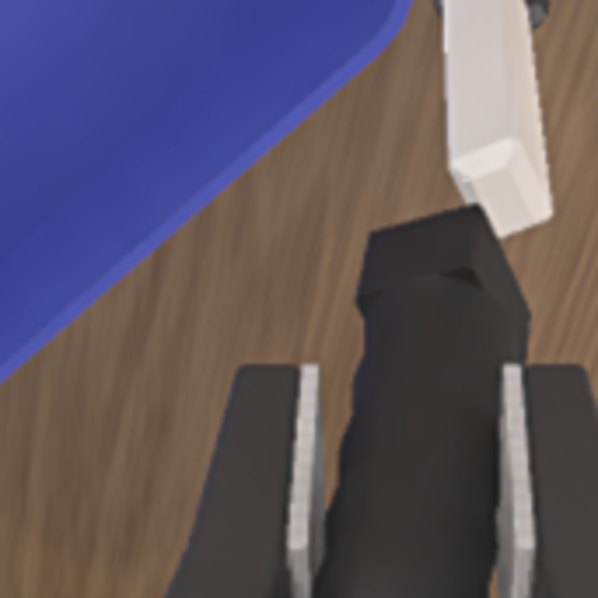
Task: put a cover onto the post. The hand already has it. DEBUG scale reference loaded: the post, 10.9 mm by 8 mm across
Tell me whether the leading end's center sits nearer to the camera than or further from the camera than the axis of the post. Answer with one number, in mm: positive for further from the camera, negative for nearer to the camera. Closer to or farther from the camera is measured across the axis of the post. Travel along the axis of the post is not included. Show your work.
Leading end at [451, 274], post at [501, 199]
Gap along the axis ≈ 10.6 mm
Pushed straight on, it lands at [449, 217]
Its miss has a component of 13.9 px further from the camera
Scale that way ≈ 8.1 px/mm
Offset = 13.9 / 8.1 = 1.7 mm
So: 1.7
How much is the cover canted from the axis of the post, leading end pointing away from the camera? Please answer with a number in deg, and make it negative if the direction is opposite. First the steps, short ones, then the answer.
If it were straight, the cover would be seen about 35° from end-on
It's seen about 38° from end-on
Its tail end leans 38 - 35 = 3° further from the camera, so its leading end points nearer to the camera
So: -3
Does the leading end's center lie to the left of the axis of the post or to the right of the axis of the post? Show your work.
Leading end at [451, 274], post at [501, 199]
Gap along the axis ≈ 10.6 mm
Pushed straight on, it lands at [449, 217]
Its miss has a component of 53.8 px to the left
Scale that way ≈ 9.46 px/mm
Offset = 53.8 / 9.46 = 5.7 mm
So: left
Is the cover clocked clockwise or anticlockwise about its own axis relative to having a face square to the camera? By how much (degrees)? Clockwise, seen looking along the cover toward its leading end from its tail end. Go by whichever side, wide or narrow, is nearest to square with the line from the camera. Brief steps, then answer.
Across its leading end, its midline runs from [395, 289] to [508, 259]
Square to the camera, that would run from [390, 265] to [511, 283]
So it's rolled about 28° anticlockwise
So: 28° anticlockwise
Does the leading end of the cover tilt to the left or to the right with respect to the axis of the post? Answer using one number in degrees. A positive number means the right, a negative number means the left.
7
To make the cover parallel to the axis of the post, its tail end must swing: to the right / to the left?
right
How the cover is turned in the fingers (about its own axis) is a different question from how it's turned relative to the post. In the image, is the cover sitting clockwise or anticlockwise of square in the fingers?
anticlockwise
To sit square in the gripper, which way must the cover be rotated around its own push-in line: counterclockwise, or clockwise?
It must be rotated clockwise, by 23 degrees.
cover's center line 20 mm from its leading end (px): [431, 406]
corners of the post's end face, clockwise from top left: [462, 177], [511, 158], [540, 221], [493, 239]
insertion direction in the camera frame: [0.00, -0.67, 0.74]
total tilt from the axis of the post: 7°
